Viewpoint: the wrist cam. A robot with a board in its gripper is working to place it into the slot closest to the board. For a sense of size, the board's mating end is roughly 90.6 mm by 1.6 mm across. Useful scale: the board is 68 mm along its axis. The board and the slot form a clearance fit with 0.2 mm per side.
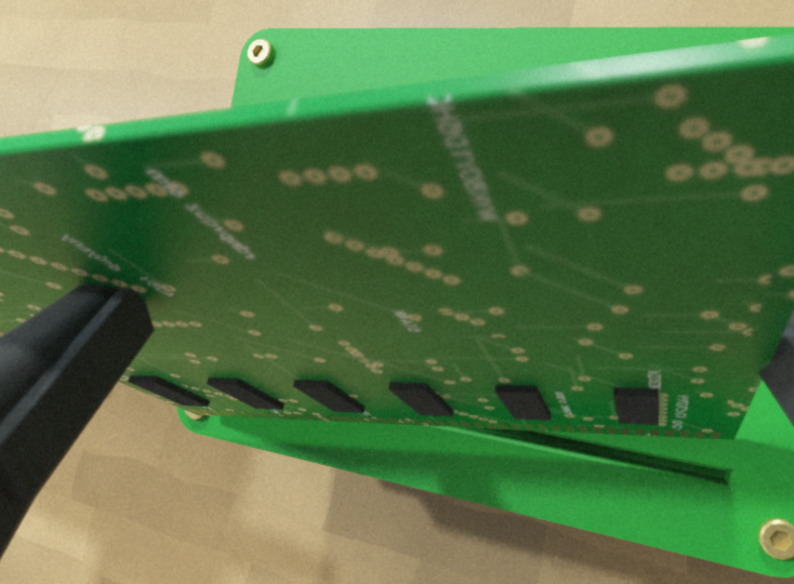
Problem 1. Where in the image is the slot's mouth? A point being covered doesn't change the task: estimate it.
(438, 419)
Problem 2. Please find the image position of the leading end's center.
(430, 421)
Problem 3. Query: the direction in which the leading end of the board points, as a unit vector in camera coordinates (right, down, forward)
[0.26, 0.46, 0.85]
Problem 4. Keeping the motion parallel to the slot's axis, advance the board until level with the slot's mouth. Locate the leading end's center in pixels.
(438, 418)
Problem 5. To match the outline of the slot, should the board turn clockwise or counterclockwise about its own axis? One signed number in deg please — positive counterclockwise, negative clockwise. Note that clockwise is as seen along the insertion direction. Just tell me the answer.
-9
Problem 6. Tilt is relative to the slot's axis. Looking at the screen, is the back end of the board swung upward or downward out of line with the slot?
upward
